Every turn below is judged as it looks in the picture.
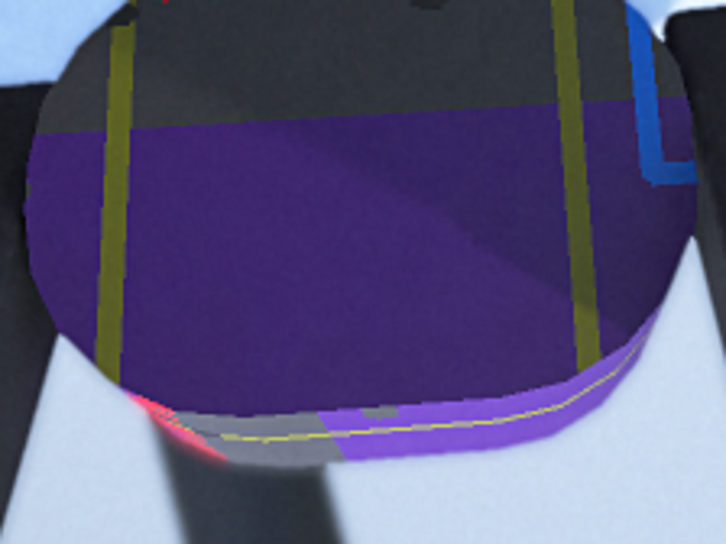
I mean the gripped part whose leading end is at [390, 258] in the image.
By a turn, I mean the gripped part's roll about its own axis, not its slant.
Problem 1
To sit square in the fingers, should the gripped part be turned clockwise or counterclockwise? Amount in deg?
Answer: 2° counterclockwise
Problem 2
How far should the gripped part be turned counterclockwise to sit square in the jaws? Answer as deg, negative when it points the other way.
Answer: 2
